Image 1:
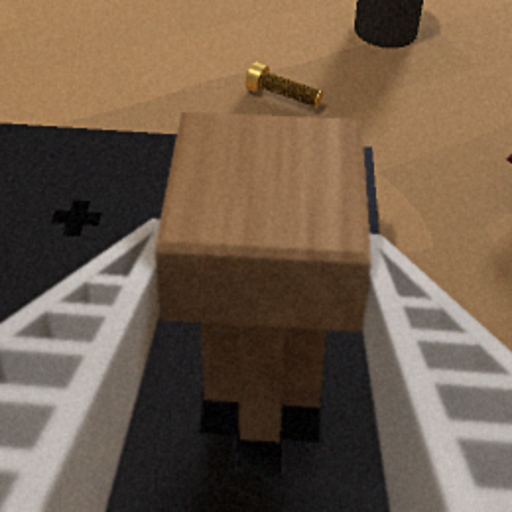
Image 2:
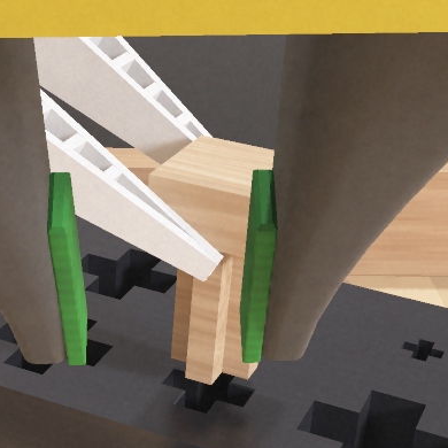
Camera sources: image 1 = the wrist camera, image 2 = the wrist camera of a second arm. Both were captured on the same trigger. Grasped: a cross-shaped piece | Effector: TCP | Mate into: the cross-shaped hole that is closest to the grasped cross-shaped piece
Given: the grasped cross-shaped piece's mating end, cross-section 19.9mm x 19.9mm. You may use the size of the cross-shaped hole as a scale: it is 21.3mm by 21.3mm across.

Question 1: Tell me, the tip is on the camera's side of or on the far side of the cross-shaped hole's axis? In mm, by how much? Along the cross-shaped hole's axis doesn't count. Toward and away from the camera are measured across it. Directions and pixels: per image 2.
camera's side, 0.4 mm
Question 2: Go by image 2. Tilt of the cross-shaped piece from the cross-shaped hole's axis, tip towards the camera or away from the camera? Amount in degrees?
towards, 1.5°
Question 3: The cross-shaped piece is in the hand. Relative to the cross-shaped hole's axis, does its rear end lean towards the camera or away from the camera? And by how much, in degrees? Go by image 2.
away, 1.5°
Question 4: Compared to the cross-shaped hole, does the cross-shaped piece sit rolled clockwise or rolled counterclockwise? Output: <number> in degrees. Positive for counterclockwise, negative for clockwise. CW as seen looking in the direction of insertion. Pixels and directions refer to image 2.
0.0
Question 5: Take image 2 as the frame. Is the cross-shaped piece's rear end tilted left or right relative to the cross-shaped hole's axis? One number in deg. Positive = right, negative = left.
0.4
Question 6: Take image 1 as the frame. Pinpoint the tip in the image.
[262, 386]
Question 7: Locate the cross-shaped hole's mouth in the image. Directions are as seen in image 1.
[260, 415]
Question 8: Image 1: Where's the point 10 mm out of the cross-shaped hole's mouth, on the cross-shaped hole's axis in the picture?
[262, 382]
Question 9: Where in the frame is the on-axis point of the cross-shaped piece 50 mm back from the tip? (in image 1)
[266, 181]
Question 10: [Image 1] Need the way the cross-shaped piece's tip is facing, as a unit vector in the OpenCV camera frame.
[0.01, 0.81, 0.58]
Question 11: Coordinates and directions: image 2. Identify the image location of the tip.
[214, 362]
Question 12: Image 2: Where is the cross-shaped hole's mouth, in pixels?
[207, 386]
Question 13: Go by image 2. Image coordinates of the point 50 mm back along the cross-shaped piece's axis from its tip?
[232, 168]
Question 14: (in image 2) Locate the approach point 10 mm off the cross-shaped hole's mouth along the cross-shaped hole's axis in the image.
[210, 351]
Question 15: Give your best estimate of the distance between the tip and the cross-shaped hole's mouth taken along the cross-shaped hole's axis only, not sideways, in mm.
7.2 mm
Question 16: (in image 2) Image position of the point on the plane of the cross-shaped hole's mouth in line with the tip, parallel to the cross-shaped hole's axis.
[211, 387]
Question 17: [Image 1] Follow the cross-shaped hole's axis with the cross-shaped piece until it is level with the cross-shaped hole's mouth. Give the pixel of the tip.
[261, 409]
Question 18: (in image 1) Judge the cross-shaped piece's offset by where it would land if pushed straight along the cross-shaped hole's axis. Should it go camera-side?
Yes.
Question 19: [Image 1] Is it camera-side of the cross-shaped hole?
No.
